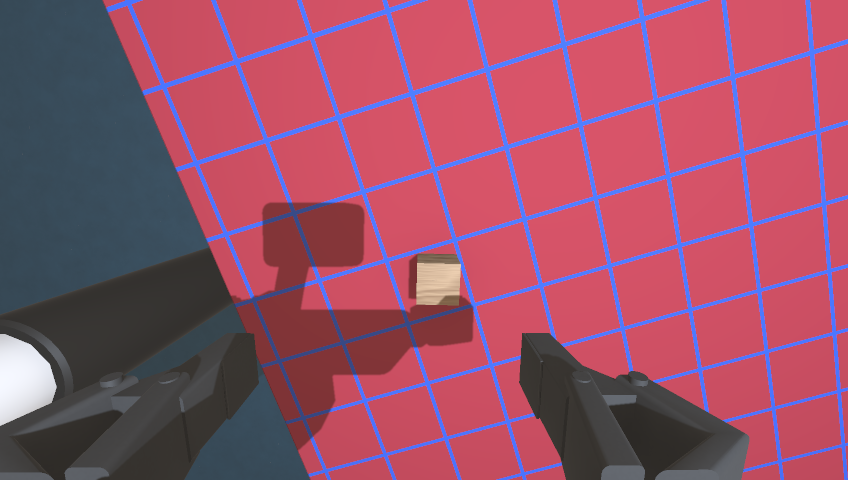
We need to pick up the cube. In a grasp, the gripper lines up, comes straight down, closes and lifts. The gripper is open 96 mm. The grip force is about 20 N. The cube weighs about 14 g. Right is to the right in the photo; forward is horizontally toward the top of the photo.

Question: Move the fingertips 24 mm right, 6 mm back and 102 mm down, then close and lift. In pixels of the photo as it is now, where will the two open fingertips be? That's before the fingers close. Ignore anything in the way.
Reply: (368, 285) and (511, 285)

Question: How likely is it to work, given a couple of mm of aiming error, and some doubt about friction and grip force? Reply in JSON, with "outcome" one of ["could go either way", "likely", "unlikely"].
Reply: {"outcome": "could go either way"}
